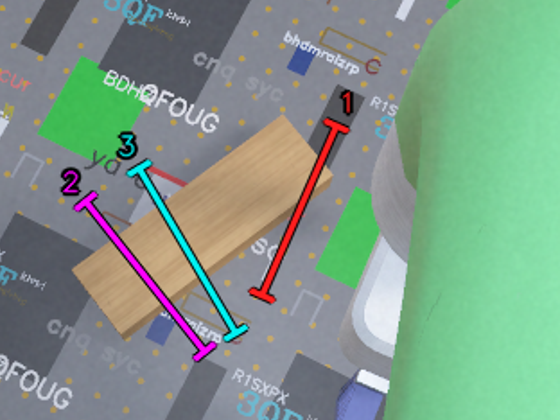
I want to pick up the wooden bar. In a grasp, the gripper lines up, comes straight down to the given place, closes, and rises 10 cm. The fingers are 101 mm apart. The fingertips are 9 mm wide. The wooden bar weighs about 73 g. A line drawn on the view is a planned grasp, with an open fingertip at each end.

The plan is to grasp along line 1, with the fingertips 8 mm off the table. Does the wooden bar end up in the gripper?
No.
